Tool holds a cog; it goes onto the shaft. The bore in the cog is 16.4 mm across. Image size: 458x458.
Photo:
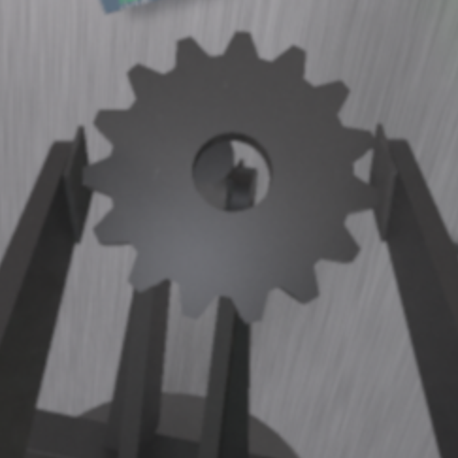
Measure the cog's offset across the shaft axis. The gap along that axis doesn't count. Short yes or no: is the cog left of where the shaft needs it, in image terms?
No

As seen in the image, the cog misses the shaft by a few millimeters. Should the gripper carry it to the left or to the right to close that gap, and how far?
To the left, 5.8 mm

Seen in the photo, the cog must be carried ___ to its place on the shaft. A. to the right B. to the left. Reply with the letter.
B

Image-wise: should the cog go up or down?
Up

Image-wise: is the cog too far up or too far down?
Too far down

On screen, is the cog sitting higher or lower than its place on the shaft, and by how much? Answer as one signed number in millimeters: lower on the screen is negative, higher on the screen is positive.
-6.6 mm
